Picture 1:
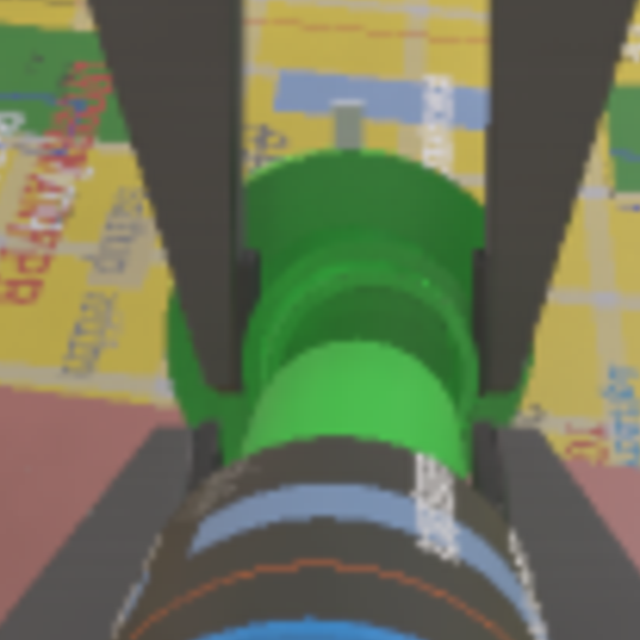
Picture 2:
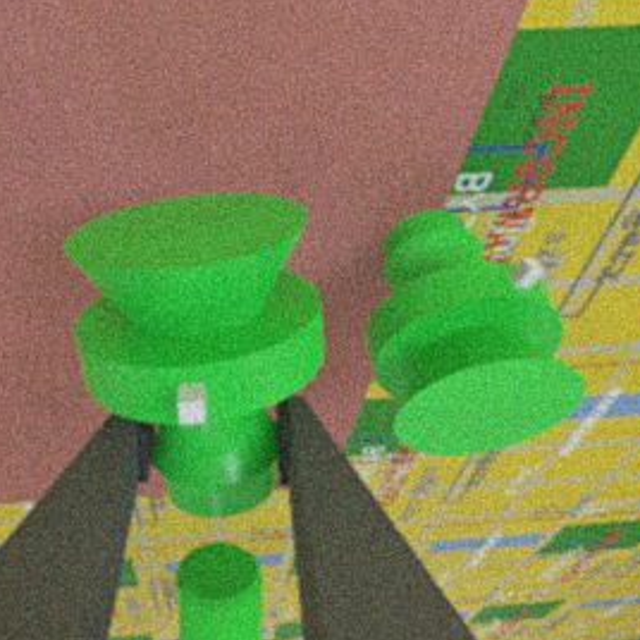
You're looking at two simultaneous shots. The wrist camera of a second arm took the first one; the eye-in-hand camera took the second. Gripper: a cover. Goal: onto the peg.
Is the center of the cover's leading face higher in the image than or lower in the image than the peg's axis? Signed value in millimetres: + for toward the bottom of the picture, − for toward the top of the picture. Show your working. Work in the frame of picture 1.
Leading end at [371, 377], peg at [355, 441]
Gap along the axis ≈ 28.8 mm
Pushed straight on, it lands at [368, 429]
Its miss has a component of 11.8 px toward the top of the picture
Scale that way ≈ 9.32 px/mm
Offset = 11.8 / 9.32 = 1.3 mm
Answer: -1.3
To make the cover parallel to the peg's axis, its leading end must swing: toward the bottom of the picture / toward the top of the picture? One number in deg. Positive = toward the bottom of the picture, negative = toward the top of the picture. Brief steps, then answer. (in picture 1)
Leading end at [371, 377]
50 mm back along its center line: [343, 319]
If it were straight, that would be at [376, 312]
The difference has a component of 6.6 px toward the bottom of the picture
At about 6.67 px/mm, that's 6.6 / 6.67 = 1.0 mm
Its tail end leans asin(1.0 / 50) = 1° that way, so its leading end points toward the top of the picture
Answer: +1
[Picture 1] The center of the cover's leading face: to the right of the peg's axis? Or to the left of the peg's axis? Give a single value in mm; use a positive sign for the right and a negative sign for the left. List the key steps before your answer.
Leading end at [371, 377], peg at [355, 441]
Gap along the axis ≈ 28.8 mm
Pushed straight on, it lands at [368, 429]
Its miss has a component of 12.6 px to the right
Scale that way ≈ 9.44 px/mm
Offset = 12.6 / 9.44 = 1.3 mm
Answer: +1.3
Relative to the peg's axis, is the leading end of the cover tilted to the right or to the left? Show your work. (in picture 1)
Leading end at [371, 377]
50 mm back along its center line: [343, 319]
If it were straight, that would be at [376, 312]
The difference has a component of 32.4 px to the left
At about 6.72 px/mm, that's 32.4 / 6.72 = 4.8 mm
Its tail end leans asin(4.8 / 50) = 6° that way, so its leading end points to the right
Answer: Right
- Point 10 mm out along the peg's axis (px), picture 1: [357, 420]
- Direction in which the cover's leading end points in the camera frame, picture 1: [0.09, 0.05, -0.99]
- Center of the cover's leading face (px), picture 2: [221, 481]
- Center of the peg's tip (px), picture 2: [218, 569]
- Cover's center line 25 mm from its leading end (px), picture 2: [208, 390]
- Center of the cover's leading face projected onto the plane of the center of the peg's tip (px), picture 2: [223, 573]
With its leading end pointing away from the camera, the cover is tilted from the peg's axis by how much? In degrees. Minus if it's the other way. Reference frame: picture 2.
-1
